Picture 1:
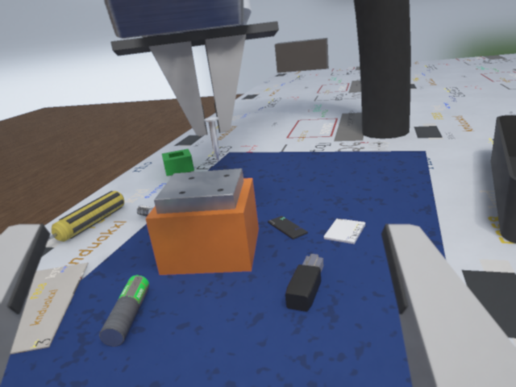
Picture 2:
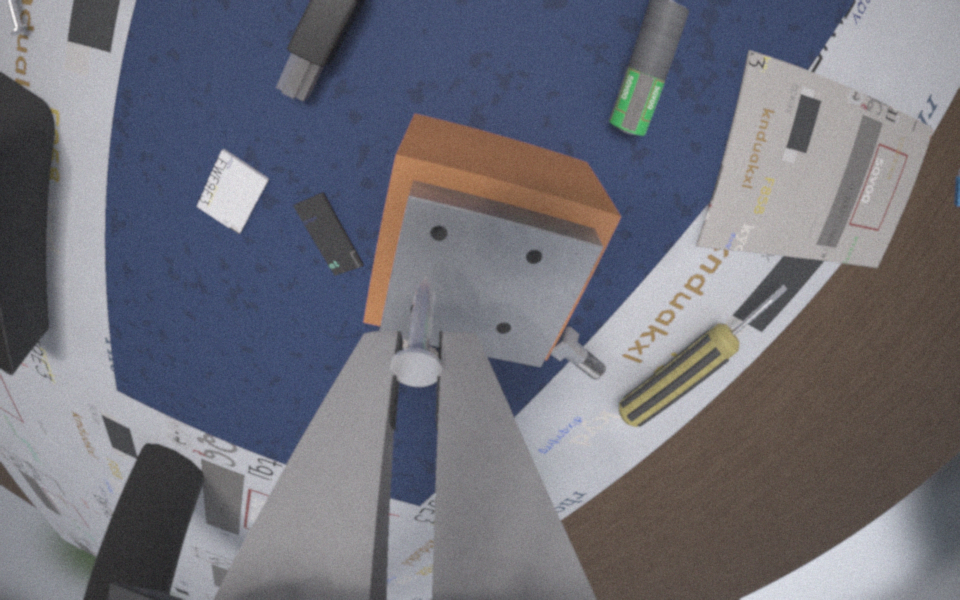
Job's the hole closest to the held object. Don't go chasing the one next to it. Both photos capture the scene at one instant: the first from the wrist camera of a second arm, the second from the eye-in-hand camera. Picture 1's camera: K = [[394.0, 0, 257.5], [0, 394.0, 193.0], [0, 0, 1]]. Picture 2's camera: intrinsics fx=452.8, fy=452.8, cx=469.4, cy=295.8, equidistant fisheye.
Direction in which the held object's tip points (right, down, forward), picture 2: [0.00, -0.63, 0.78]
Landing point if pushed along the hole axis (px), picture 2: (433, 231)
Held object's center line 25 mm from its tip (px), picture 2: (417, 355)
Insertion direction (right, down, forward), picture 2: [0.00, -0.60, 0.80]
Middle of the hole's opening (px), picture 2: (438, 233)
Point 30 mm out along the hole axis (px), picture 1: (213, 148)
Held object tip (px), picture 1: (217, 160)
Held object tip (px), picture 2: (427, 276)
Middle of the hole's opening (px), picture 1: (220, 190)
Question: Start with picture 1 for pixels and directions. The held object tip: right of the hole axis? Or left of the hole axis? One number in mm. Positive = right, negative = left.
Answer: 1.5
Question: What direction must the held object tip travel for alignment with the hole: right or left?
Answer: Left
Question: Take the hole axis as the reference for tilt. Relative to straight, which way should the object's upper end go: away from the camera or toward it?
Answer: Its upper end should go toward the camera.
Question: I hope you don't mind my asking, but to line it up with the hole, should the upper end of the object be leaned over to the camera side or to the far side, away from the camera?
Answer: Camera side
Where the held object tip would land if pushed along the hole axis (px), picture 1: (222, 189)
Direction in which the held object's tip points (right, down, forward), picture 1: [0.12, 0.92, 0.37]
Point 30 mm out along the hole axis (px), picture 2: (430, 301)
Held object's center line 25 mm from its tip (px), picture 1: (212, 124)
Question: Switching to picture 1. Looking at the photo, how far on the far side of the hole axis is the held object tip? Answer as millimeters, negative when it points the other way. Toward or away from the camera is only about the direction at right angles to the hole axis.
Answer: -0.5
